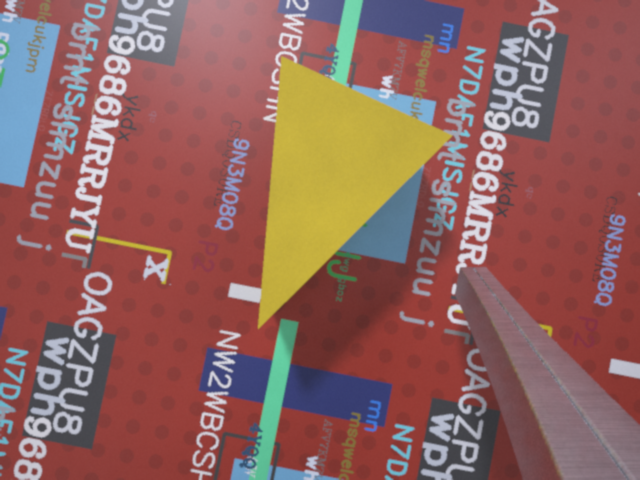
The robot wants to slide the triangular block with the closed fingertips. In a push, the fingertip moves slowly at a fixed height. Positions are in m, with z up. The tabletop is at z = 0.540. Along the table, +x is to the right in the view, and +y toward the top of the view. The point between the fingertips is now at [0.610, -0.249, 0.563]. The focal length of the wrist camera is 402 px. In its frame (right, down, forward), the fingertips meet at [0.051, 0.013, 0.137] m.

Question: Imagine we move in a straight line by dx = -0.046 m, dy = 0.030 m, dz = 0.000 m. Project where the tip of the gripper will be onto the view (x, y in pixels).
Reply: [334, 189]

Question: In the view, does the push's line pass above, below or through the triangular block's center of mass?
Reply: Through it

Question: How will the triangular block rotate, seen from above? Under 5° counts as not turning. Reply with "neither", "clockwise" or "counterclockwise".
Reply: neither
